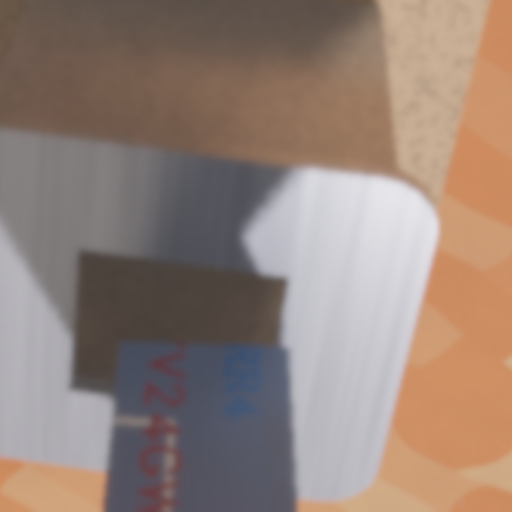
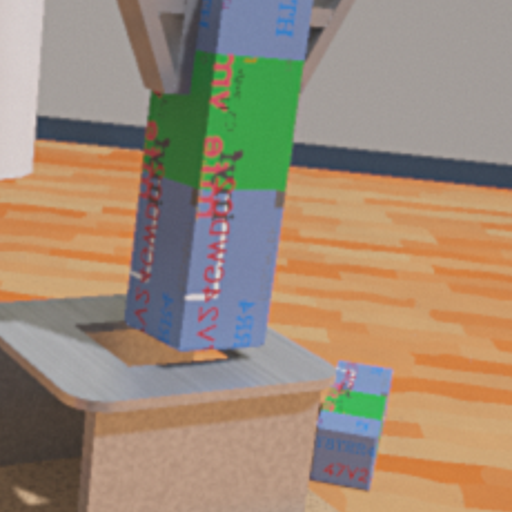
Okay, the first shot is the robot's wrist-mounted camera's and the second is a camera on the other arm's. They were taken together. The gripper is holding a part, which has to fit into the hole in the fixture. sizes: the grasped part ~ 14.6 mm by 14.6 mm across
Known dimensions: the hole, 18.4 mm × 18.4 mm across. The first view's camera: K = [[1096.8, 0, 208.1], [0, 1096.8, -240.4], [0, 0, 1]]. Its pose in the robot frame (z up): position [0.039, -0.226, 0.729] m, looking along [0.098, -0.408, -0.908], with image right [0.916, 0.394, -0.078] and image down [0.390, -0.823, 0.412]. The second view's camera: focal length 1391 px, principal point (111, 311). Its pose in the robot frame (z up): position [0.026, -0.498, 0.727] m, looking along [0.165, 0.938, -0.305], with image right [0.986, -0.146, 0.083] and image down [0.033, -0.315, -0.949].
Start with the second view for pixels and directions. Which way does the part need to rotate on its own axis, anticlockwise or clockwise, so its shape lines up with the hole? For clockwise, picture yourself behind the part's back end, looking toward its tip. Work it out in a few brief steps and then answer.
Across its tip, its midline runs from (153, 338) to (230, 334)
Matched to the hole, that would run from (151, 337) to (232, 335)
So it's rolled about 4° anticlockwise
=> clockwise
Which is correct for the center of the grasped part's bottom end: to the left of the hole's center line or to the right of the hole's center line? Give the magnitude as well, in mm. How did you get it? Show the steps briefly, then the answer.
Tip at (193, 336), hole at (156, 340)
Gap along the axis ≈ 2.1 mm
Pushed straight in, it lands at (191, 349)
Its miss has a component of 36.1 px to the right
Scale that way ≈ 6.9 px/mm
Offset = 36.1 / 6.9 = 5.2 mm
=> right, 5.2 mm
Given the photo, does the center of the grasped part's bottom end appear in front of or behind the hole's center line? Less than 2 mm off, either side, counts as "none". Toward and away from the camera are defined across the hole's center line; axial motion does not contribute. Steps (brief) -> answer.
The second view: tip at (193, 336), hole at (156, 340)
The first view: tip at (203, 399), hole at (174, 336)
Let g be the gap along the axis, d the offset away from the second view's camera, and s the offset to the right in the second view
s ≈ 5.2 mm
In the second view it looks 1.1 mm out along the axis: 0.95 g + 0.32 d = 1.1
In the first view it looks 4.6 mm out along the axis: 0.79 g - 0.52 d + 0.31 s = 4.6
Solving: g = 2.0 mm, d = -2.6 mm
=> in front
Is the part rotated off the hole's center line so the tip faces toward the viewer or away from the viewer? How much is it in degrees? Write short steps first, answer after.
If it were straight, the part would be seen about 72° from end-on
It's seen about 76° from end-on
Its back end leans 76 - 72 = 4° away from the viewer, so its tip points toward the viewer
=> toward, 4°
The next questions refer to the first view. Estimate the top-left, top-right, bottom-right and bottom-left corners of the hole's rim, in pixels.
(77, 249), (289, 277), (264, 417), (68, 390)
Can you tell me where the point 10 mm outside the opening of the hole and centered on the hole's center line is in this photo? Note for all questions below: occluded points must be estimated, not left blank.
(161, 446)
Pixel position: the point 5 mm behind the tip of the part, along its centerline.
(201, 452)
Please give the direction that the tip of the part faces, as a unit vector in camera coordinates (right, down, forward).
[0.02, -0.37, 0.93]
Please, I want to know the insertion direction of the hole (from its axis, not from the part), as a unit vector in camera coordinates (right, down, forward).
[0.08, -0.41, 0.91]
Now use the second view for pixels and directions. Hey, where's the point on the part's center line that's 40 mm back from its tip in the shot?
(228, 55)
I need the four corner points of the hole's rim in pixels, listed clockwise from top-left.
(72, 324), (180, 316), (242, 356), (128, 367)
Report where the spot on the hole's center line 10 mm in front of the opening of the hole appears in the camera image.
(162, 274)
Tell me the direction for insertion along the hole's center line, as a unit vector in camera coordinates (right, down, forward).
[-0.08, 0.95, 0.31]
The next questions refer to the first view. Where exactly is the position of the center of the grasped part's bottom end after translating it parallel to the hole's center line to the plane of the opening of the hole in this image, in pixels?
(205, 377)
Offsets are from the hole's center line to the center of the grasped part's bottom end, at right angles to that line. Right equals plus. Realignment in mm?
-3.1 mm
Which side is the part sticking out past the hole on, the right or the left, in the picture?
right
